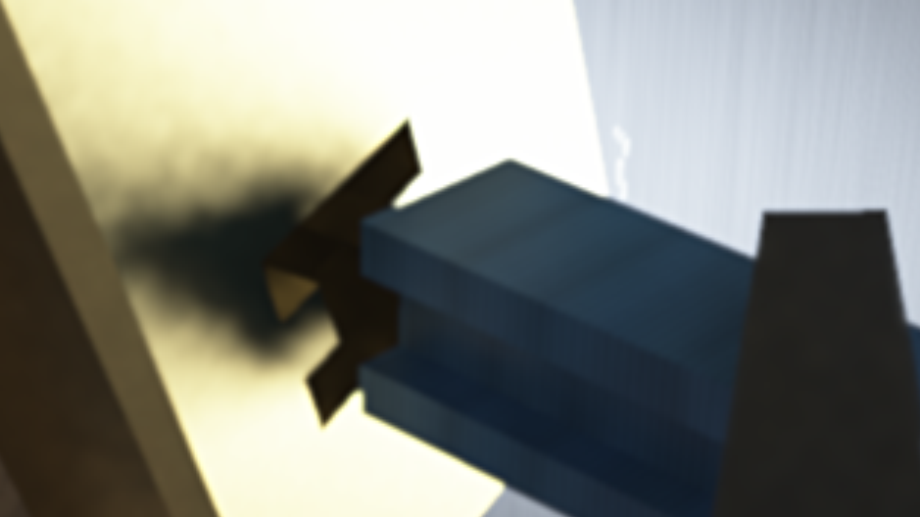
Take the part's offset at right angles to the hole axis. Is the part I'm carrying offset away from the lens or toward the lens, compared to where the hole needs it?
It's offset away from the lens.
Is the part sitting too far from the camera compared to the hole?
Yes
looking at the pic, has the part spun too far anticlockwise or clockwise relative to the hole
clockwise
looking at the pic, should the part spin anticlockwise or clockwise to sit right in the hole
anticlockwise
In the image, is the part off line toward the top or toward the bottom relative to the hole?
Toward the top
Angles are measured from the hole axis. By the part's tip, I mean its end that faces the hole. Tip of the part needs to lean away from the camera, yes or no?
No
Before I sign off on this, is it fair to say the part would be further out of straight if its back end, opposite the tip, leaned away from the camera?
No
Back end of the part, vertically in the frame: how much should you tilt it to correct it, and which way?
4°, up
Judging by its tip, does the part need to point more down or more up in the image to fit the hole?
down
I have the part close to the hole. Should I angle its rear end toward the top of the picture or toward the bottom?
Top
